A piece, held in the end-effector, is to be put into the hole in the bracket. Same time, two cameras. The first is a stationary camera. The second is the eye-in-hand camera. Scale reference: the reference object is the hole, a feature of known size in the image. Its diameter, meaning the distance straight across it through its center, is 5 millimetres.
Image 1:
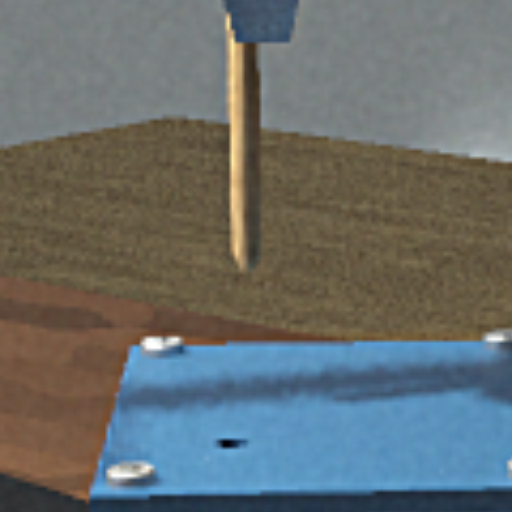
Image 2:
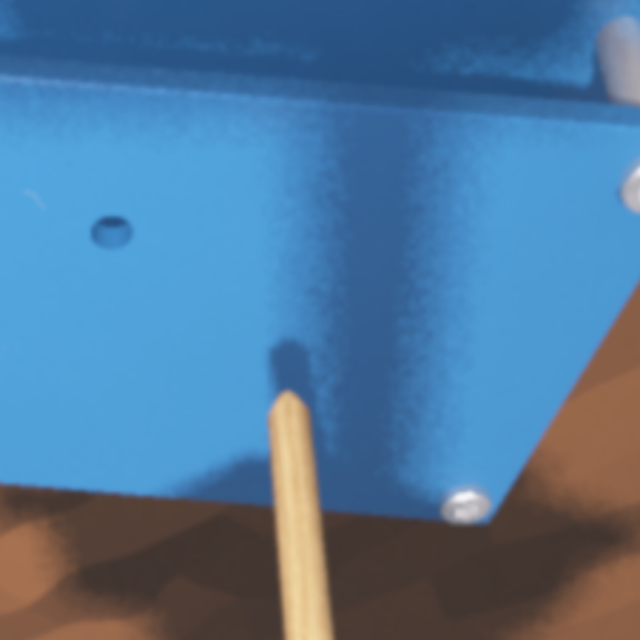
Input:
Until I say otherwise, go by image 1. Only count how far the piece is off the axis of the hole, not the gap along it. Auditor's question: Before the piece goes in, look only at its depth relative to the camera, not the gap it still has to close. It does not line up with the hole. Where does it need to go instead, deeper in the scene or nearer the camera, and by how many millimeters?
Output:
Nearer the camera, 20 mm

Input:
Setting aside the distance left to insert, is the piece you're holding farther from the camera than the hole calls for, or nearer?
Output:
Farther

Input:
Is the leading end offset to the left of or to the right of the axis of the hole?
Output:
right

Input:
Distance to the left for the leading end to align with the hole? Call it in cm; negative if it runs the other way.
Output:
0.3

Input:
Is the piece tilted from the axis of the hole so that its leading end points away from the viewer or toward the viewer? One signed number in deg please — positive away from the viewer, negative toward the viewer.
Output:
-2

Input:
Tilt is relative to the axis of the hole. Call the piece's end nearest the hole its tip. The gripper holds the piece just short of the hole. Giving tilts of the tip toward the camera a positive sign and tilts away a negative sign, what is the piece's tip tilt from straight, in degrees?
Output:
+2°

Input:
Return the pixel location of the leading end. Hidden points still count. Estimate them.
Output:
[248, 270]

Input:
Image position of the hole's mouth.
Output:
[232, 443]

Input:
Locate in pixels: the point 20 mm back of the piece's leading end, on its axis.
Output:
[245, 139]

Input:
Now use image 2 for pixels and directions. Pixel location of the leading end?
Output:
[286, 397]

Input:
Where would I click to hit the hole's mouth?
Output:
[111, 232]

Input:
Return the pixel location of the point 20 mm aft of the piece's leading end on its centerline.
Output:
[300, 542]

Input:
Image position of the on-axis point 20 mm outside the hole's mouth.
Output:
[106, 357]

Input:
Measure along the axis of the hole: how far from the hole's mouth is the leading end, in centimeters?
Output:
2.2 cm

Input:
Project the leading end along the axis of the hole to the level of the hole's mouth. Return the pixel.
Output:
[280, 261]

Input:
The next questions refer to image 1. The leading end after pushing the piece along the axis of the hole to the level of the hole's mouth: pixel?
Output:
[251, 407]

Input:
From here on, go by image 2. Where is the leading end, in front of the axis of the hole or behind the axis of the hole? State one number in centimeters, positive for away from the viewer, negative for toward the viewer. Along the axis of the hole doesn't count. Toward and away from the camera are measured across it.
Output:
0.6

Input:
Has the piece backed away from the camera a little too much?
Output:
Yes
